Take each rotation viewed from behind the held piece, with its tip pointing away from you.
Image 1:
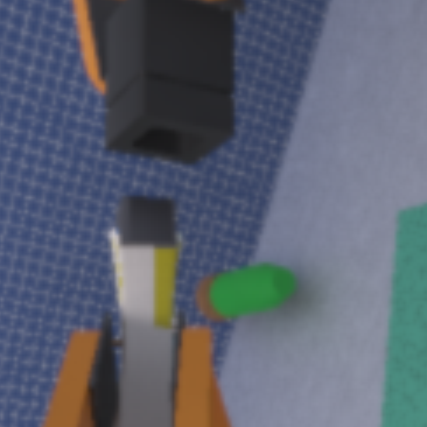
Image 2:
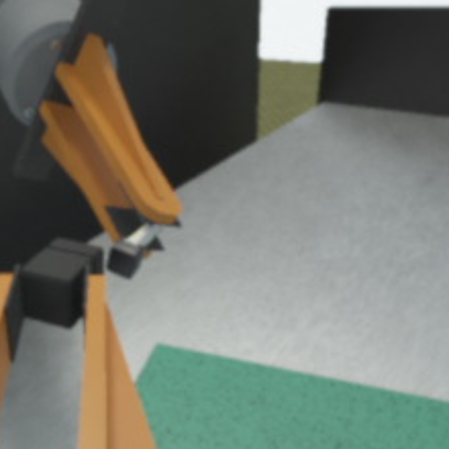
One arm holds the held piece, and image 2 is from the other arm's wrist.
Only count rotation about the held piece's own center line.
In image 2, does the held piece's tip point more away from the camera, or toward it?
toward
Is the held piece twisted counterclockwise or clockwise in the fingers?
clockwise
